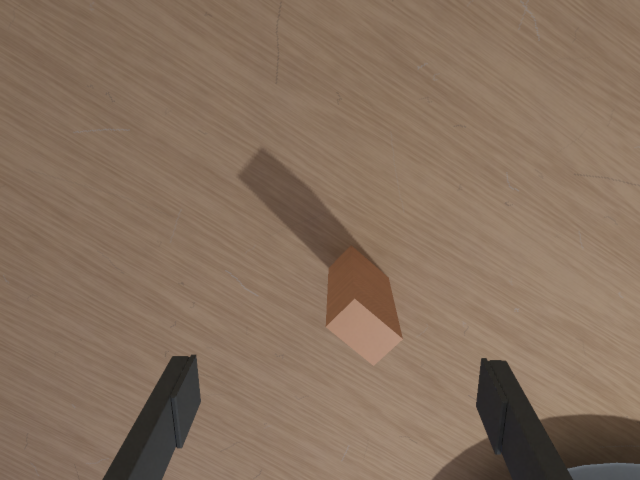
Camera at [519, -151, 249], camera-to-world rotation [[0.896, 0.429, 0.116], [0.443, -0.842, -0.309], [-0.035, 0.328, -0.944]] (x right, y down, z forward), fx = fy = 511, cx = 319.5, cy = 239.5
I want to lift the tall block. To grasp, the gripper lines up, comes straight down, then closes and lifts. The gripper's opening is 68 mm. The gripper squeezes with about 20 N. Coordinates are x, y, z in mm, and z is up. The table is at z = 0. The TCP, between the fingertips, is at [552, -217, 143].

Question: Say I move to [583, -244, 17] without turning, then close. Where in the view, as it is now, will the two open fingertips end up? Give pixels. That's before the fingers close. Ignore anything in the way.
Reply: [300, 296] and [436, 297]

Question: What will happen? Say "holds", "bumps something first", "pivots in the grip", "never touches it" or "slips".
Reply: holds

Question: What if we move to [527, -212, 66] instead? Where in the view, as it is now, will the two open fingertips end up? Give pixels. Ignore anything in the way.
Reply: [194, 223] and [374, 223]

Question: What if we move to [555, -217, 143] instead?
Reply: [210, 383] and [489, 387]

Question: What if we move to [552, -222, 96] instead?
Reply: [229, 308] and [433, 310]

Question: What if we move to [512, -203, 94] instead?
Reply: [138, 206] and [352, 207]

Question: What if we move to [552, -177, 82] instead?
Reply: [290, 181] and [495, 181]

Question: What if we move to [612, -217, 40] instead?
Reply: [381, 298] and [535, 299]

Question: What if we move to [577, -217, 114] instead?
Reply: [297, 354] and [522, 357]
